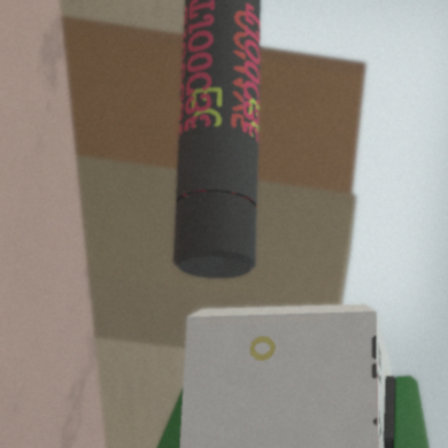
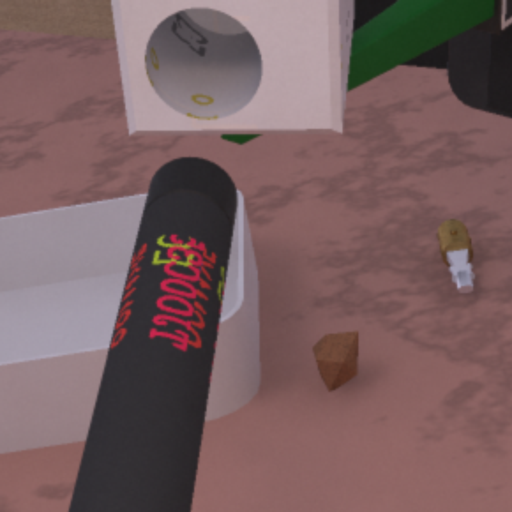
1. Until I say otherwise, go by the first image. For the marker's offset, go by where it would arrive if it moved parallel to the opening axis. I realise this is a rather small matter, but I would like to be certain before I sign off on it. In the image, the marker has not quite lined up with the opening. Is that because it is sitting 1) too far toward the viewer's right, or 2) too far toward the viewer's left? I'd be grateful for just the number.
2
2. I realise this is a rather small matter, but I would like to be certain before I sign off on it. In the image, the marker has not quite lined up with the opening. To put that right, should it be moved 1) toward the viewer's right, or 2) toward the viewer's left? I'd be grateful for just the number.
1
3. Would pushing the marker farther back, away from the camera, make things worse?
Yes
